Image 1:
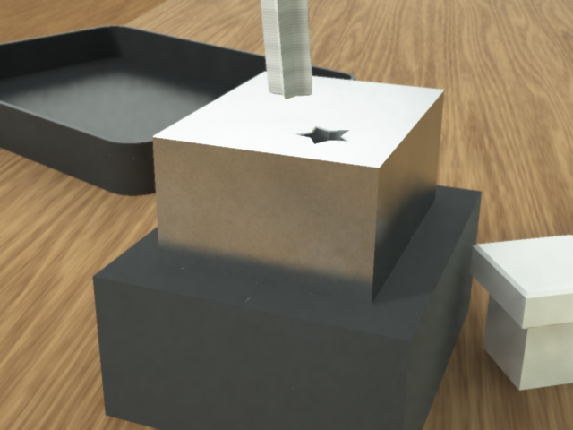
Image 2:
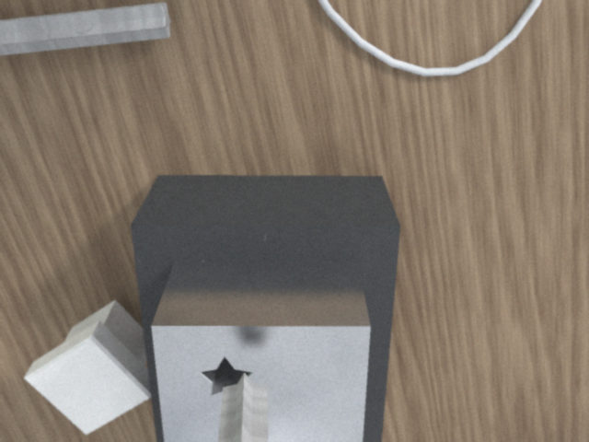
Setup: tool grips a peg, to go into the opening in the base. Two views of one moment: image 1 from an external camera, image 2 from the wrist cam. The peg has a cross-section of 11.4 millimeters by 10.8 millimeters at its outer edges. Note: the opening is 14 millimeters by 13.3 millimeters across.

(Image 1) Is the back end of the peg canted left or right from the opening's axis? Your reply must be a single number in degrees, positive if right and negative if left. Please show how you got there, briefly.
Tip at [293, 92]
20 mm back along its center line: [287, 11]
If it were straight, that would be at [294, 10]
The difference has a component of 6.8 px left
At about 4.26 px/mm, that's 6.8 / 4.26 = 1.6 mm
Its back end leans asin(1.6 / 20) = 5° that way, so its tip points right
=> -5
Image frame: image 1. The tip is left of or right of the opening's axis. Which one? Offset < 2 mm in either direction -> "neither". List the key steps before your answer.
Tip at [293, 92], opening at [324, 135]
Gap along the axis ≈ 11.8 mm
Pushed straight in, it lands at [292, 138]
Its miss has a component of 32.2 px left
Scale that way ≈ 3.96 px/mm
Offset = 32.2 / 3.96 = 8.1 mm
=> Left
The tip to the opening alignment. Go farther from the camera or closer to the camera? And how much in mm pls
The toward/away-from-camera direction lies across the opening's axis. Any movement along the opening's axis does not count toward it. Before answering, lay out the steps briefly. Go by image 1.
Image 1: tip at [293, 92], opening at [324, 135]
Image 2: tip at [245, 391], opening at [225, 379]
Let g be the gap along the axis, d the offset away from image 1's camera, and s the offset to the right in image 1
s ≈ -8.1 mm
In image 1 it looks 10.1 mm out along the axis: 0.95 g + 0.31 d + 0.01 s = 10.1
In image 2 it looks 5.5 mm across the axis (right is positive): 0.48 d - 0.88 s = 5.5
Solving: g = 11.8 mm, d = -3.4 mm
=> Farther, 3.4 mm
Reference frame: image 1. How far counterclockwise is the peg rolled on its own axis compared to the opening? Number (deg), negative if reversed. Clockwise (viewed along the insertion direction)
2
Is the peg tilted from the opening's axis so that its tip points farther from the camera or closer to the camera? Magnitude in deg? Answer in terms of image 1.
Farther, 4 deg
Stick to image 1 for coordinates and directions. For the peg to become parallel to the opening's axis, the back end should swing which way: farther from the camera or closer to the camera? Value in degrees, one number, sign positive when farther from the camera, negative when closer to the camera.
4
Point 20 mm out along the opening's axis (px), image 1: [327, 56]
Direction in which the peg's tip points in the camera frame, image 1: [0.07, 0.88, 0.46]
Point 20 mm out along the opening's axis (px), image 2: [218, 431]
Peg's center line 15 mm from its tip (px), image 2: [244, 428]
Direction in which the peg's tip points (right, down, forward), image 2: [-0.05, -0.34, 0.94]
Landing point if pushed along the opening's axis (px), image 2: [248, 362]
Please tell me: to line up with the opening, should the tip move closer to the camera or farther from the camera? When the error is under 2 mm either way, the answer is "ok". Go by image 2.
Farther
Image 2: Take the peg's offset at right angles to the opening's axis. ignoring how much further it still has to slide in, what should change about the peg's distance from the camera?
make it farther
